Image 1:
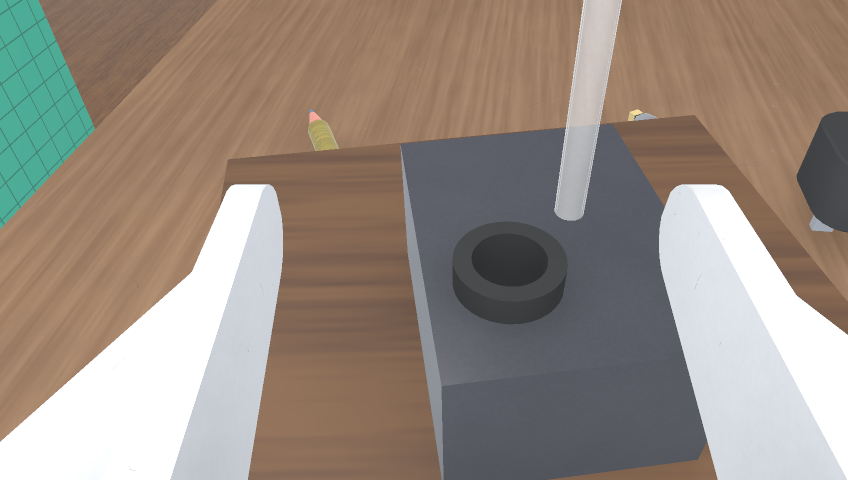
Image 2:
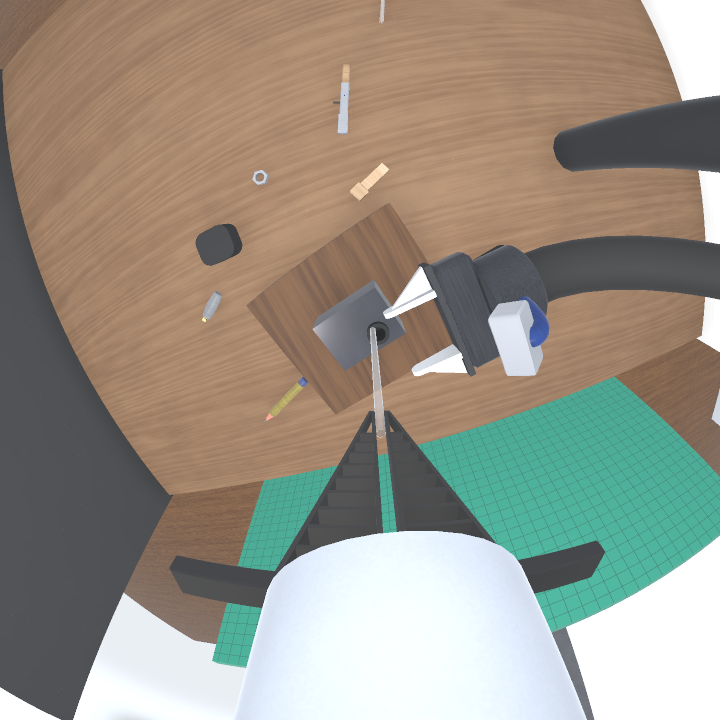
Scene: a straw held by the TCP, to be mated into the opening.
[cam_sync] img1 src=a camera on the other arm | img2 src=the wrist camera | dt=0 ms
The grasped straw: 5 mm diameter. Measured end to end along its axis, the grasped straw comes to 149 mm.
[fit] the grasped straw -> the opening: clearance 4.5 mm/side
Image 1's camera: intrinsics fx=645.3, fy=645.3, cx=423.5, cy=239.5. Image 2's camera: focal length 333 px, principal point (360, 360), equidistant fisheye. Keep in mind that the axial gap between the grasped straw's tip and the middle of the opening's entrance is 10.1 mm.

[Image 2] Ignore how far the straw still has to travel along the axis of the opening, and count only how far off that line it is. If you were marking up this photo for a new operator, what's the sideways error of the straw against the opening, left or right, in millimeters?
Left, 5 mm

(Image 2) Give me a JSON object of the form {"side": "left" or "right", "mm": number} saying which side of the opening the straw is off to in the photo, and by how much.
{"side": "left", "mm": 5}

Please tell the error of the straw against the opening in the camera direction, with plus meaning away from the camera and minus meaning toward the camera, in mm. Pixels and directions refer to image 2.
-9 mm

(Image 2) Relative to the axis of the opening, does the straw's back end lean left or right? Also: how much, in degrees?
0°

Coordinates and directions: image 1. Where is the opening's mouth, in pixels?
(509, 258)

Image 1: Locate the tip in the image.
(569, 211)

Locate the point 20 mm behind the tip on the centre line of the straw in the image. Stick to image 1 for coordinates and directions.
(585, 110)

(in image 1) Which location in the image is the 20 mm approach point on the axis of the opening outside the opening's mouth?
(516, 170)

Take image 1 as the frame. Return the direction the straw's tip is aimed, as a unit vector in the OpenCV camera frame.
[0.03, 0.74, 0.68]

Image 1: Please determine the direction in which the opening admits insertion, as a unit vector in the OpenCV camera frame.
[0.03, 0.74, 0.67]

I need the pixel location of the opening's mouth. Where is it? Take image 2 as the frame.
(378, 334)

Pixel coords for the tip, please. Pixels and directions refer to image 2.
(372, 329)

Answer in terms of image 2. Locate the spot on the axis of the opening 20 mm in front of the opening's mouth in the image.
(379, 342)

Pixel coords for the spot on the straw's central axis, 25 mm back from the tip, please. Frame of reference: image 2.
(373, 339)

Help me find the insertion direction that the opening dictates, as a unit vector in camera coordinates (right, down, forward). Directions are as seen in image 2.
[0.01, -0.42, 0.91]

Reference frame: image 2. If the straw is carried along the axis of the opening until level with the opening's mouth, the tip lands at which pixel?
(372, 325)

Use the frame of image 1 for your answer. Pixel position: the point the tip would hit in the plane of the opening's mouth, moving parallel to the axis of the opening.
(562, 253)

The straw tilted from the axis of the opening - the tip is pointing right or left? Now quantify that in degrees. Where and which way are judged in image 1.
0°
